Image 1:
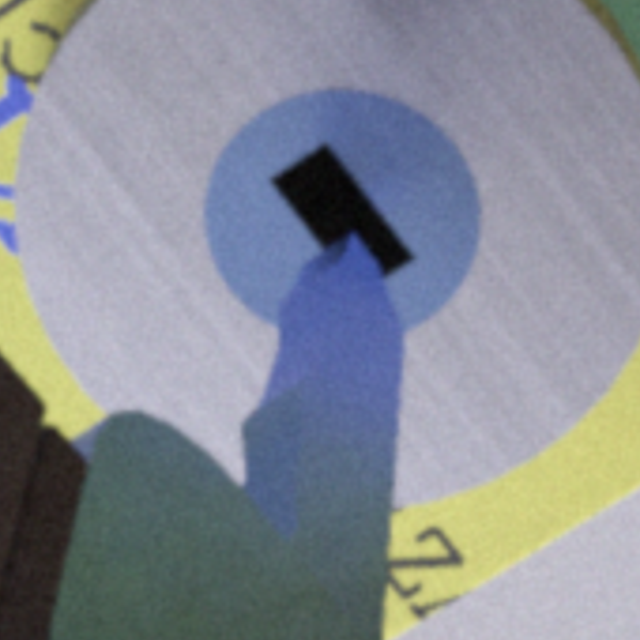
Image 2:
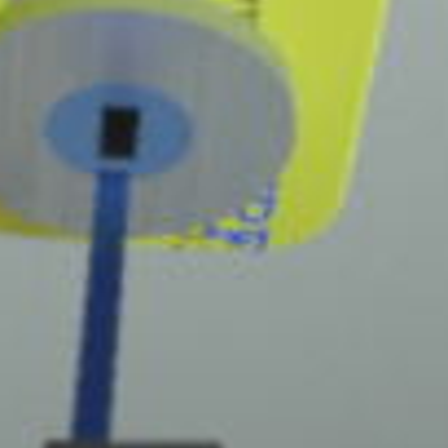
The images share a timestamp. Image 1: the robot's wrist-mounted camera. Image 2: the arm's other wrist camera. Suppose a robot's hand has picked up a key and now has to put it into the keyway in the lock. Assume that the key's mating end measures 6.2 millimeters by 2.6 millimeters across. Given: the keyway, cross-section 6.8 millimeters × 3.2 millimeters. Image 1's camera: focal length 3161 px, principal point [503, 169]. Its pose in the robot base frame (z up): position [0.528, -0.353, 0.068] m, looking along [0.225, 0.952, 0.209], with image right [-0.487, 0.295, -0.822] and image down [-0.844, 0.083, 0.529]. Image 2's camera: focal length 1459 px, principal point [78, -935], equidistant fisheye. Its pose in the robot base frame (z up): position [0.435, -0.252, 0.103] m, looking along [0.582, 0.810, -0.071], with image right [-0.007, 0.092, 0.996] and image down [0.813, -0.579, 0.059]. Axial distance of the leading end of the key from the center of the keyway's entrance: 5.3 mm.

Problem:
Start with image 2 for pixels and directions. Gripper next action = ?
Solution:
It's lined up and straight, so guide it straight in.
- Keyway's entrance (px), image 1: [342, 219]
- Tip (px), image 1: [340, 265]
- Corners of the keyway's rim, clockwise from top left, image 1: [267, 179], [326, 140], [416, 258], [358, 296]
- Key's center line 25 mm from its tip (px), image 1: [305, 546]
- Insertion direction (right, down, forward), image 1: [0.00, -0.37, 0.93]
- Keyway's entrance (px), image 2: [119, 133]
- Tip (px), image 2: [113, 177]
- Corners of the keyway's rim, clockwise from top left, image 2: [102, 104], [141, 107], [135, 160], [97, 158]
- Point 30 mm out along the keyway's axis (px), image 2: [94, 421]
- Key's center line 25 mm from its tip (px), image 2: [90, 425]
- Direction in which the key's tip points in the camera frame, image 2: [0.08, -0.08, 0.99]
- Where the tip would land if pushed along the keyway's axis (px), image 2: [116, 132]
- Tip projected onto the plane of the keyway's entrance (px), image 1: [346, 216]
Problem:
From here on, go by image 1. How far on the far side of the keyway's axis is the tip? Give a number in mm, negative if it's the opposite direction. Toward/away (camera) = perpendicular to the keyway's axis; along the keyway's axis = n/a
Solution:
0
